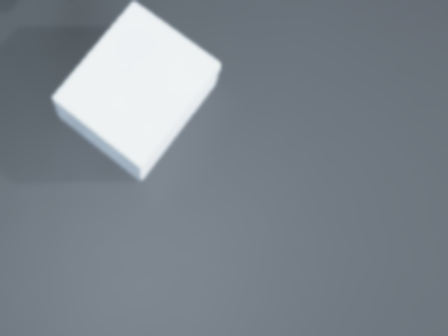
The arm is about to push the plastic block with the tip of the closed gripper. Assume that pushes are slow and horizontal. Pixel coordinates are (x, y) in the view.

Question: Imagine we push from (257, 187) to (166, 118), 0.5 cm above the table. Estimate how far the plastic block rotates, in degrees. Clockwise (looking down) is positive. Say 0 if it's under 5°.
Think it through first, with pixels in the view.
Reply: In the view, it goes mostly left.
The center of mass is at (137, 90). Projected to the push's height, it's at (137, 96).
The push's line passes through the center of mass.
Pushing left, through the center of mass, slides it with almost no turn.
Answer: 0
